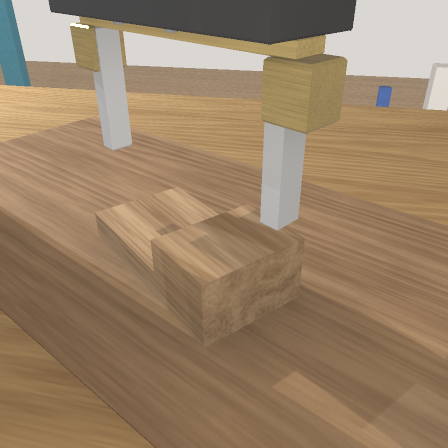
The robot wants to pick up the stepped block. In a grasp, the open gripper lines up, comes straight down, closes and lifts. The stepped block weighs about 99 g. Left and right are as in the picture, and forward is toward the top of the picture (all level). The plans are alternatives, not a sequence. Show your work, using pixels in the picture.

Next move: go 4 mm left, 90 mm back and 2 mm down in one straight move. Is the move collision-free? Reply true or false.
Path of the gripper's tip: (184, 178) to (149, 307)
Height above the table: 58 mm to 56 mm
Nothing is in the way.
Answer: true

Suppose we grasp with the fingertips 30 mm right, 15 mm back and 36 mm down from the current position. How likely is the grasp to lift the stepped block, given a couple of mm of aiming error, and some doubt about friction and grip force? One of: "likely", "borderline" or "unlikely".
Open fingertips: (177, 217) and (341, 311)
Their height above the table: 22 mm
Way in: clear.
The fingers overlap it by 13 mm from their tips.
Width at the pads: 44 mm
Once gripped, the pads press on it about 5° from head-on.
Weight: about 99 g
Center of mass: (198, 252), 29 mm horizontally from the middle of where it's gripped
The pads can hold that.
Answer: likely

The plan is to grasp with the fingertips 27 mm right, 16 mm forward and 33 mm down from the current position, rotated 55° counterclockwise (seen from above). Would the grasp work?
Open fingertips: (139, 228) and (333, 212)
Their height above the table: 25 mm
Way in: clear.
The fingers overlap it by 11 mm from their tips.
They meet a corner or a slope.
That's too steep for friction to hold.
Answer: No

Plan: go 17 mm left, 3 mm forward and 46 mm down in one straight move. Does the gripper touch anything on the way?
Path of the gripper's tip: (184, 178) to (158, 253)
Height above the table: 58 mm to 12 mm
After 25 mm, a finger hits the stepped block at (242, 267).
Answer: Yes

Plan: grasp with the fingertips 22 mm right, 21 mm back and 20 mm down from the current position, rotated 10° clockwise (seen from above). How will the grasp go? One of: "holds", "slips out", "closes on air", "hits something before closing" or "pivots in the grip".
Open fingertips: (174, 191) and (311, 300)
Their height above the table: 39 mm
Way in: clear.
Between the pads: nothing. They close 3 mm short of it.
Answer: closes on air
